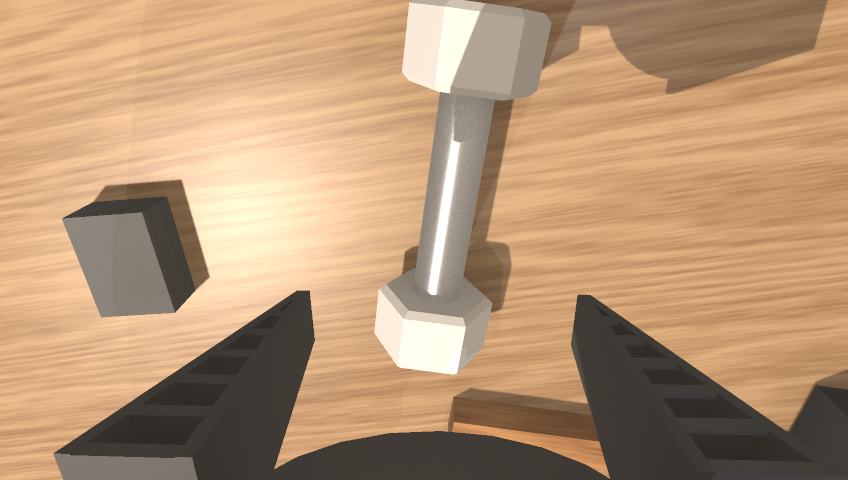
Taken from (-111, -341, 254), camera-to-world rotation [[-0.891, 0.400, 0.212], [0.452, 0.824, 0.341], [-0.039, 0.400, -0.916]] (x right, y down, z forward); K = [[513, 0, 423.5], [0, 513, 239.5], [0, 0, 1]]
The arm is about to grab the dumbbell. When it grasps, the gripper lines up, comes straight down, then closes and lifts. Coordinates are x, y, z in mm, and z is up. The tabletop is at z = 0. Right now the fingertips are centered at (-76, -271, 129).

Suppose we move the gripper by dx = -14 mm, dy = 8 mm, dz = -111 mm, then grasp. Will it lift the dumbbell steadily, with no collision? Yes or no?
Yes
